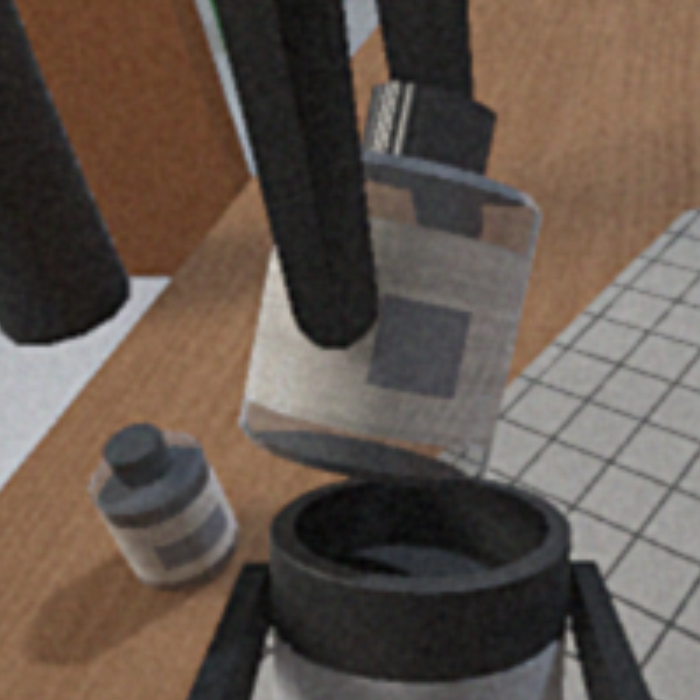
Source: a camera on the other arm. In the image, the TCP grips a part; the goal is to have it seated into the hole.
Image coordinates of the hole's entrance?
[421, 520]

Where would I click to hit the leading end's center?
[362, 456]

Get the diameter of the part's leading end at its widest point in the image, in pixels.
225

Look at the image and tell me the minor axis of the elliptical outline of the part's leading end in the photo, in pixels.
40

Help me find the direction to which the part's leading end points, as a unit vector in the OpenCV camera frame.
[-0.21, 0.98, 0.07]

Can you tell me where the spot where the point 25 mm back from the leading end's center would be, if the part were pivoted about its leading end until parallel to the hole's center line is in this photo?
[362, 304]

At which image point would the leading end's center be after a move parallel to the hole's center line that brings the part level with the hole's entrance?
[362, 522]

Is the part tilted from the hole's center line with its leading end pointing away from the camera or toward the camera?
toward

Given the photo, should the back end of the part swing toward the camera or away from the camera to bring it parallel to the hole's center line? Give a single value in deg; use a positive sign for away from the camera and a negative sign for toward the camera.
-8

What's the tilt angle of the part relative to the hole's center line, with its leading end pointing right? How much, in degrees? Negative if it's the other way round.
-11
